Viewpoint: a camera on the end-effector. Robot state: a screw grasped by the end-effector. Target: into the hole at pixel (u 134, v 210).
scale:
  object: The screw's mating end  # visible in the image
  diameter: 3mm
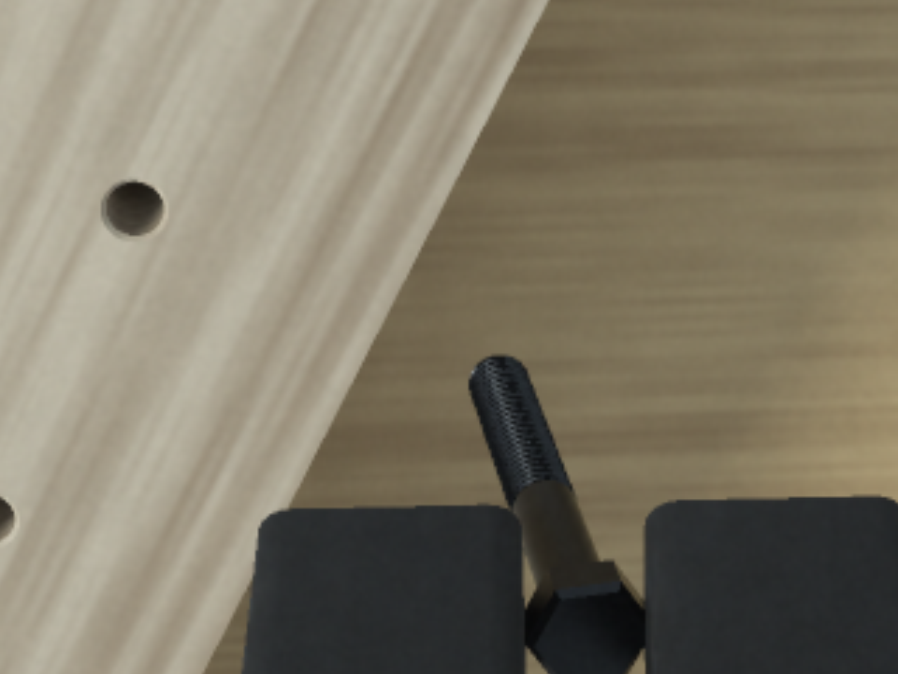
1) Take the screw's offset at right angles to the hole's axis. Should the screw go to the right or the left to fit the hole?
It should go to the left.
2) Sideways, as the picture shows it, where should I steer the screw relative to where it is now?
Further left
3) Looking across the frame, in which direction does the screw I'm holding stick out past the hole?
To the right.
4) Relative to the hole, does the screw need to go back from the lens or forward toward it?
Back from the lens, 3.7 mm.
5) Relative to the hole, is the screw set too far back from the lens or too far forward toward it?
Too far forward toward the lens, 3.7 mm.
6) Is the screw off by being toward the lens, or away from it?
Toward the lens, 3.7 mm.
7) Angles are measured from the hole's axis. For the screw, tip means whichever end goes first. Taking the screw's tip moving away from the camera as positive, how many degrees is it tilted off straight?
-3°
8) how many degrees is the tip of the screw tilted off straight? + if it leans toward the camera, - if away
+3°
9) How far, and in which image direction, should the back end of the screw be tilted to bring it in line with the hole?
4° to the left
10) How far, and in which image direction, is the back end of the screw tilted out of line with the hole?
4° to the right
